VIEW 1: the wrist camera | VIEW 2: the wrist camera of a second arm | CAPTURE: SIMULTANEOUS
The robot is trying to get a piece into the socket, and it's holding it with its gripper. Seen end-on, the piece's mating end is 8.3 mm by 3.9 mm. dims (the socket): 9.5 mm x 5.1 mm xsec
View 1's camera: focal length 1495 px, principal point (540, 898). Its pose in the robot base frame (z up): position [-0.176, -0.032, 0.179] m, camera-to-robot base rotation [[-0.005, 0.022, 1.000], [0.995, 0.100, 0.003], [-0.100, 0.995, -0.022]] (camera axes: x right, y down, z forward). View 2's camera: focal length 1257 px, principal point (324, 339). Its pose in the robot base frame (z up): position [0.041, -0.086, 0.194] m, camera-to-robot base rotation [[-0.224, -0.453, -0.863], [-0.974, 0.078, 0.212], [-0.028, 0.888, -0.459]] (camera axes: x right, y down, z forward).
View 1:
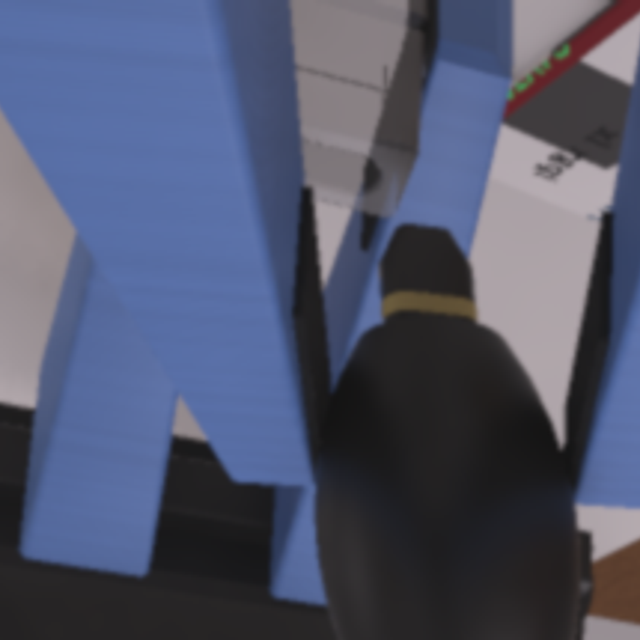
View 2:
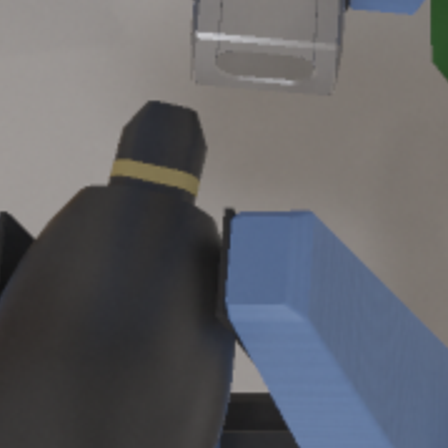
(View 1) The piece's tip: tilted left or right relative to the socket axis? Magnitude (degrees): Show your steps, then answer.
Tip at (422, 233)
30 mm back along its center line: (452, 565)
If it were straight, that would be at (405, 560)
The difference has a component of 47.8 px right
At about 12.16 px/mm, that's 47.8 / 12.16 = 3.9 mm
Its back end leans asin(3.9 / 30) = 7° that way, so its tip points left
Answer: left, 7 degrees

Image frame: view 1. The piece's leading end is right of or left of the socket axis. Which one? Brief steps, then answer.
Tip at (422, 233), socket at (325, 168)
Gap along the axis ≈ 4.7 mm
Pushed straight in, it lands at (425, 185)
Its miss has a component of 100.8 px right
Scale that way ≈ 11.77 px/mm
Offset = 100.8 / 11.77 = 8.6 mm
Answer: right

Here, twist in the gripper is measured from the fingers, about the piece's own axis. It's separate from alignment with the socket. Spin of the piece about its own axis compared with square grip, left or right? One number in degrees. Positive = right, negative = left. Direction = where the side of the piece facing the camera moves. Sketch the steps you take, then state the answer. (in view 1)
Across its tip, its midline runs from (394, 229) to (451, 237)
Square in the fingers, that would run from (393, 234) to (452, 232)
So it's rolled about 15° right
Answer: 15

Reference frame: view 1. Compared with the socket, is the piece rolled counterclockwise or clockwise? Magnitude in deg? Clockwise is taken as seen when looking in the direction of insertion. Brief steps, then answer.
Across its tip, its midline runs from (394, 229) to (451, 237)
Matched to the socket, that would run from (393, 230) to (451, 236)
So it's rolled about 1° clockwise
Answer: clockwise, 1 degree

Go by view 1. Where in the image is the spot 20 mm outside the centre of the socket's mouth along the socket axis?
(310, 382)

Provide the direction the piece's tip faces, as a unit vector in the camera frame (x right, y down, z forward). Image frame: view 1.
[-0.09, -0.98, 0.15]

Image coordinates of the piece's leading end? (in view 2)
(172, 109)

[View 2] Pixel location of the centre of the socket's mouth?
(264, 68)

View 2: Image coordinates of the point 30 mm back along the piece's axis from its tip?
(97, 410)

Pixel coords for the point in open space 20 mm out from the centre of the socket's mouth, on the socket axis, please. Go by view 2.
(250, 263)

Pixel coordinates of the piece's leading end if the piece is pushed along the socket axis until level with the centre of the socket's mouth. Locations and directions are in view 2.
(176, 65)

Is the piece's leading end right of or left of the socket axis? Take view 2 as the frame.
left

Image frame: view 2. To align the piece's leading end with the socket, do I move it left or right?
right
